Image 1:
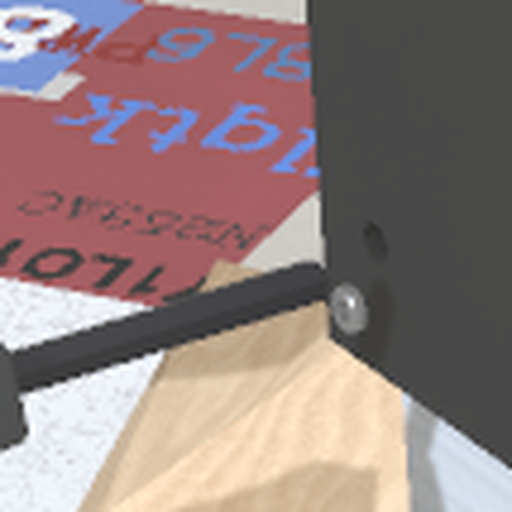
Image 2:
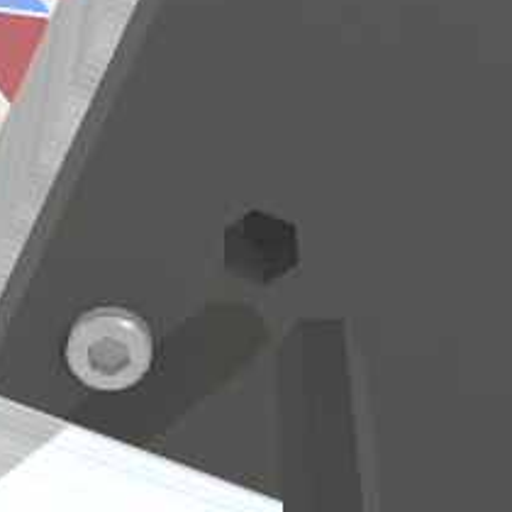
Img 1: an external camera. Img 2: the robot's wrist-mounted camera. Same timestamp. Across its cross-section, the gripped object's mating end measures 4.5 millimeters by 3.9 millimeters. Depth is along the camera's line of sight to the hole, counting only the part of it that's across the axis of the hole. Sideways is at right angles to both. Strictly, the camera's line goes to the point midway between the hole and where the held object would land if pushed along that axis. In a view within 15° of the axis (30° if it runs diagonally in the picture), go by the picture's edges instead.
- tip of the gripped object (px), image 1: (318, 279)
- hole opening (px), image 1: (375, 243)
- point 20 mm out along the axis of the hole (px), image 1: (197, 299)
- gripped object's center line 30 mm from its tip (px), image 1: (42, 365)
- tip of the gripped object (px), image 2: (319, 349)
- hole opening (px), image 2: (259, 248)
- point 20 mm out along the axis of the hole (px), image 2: (266, 453)
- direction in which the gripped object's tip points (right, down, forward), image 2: [-0.03, -0.34, 0.94]
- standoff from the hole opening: 8.4 mm
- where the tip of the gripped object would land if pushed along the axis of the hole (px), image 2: (312, 270)
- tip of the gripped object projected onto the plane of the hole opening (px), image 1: (393, 256)

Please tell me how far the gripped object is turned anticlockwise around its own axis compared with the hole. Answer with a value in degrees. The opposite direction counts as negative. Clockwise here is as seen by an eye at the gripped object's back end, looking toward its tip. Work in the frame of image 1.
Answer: 21

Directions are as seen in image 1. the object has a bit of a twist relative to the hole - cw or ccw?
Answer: ccw

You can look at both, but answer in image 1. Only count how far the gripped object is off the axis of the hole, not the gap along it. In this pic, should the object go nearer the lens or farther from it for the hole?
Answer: Farther

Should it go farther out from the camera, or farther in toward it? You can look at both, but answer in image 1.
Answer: Farther out from the camera, 2.8 mm.

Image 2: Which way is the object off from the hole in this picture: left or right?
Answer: right

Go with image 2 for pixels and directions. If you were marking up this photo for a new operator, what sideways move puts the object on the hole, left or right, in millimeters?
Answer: Left, 2.8 mm
